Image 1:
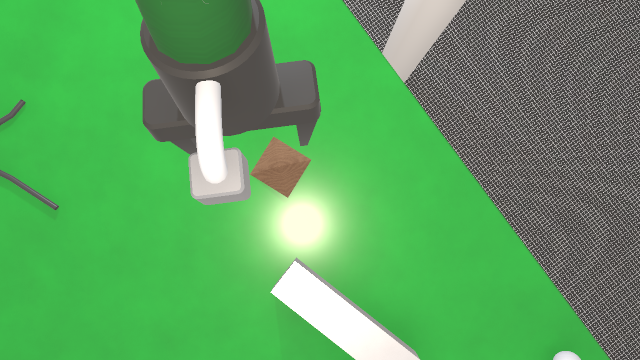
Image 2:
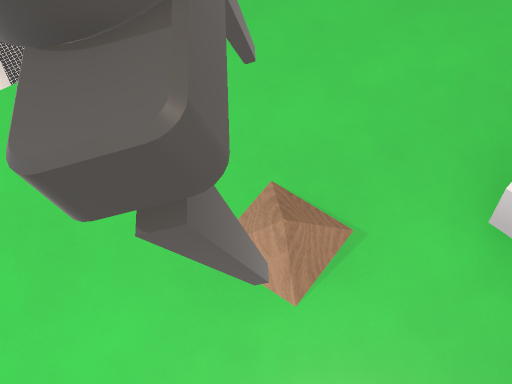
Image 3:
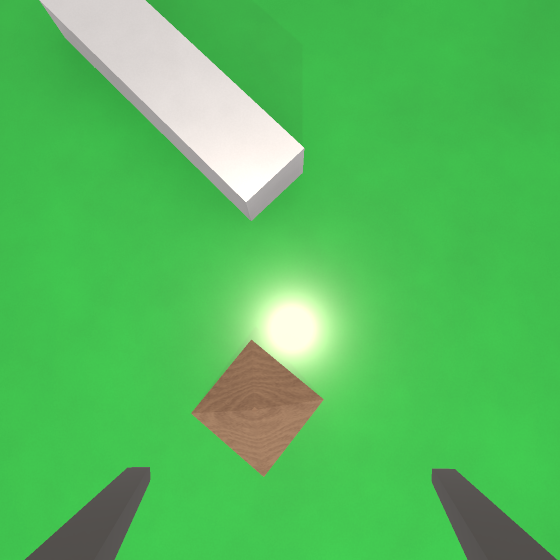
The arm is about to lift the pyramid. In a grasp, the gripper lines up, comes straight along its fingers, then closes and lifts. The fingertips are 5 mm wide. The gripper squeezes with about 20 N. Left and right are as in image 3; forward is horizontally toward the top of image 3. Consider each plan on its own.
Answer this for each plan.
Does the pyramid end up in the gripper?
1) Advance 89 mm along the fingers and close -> No.
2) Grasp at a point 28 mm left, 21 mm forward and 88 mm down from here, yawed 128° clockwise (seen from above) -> No.
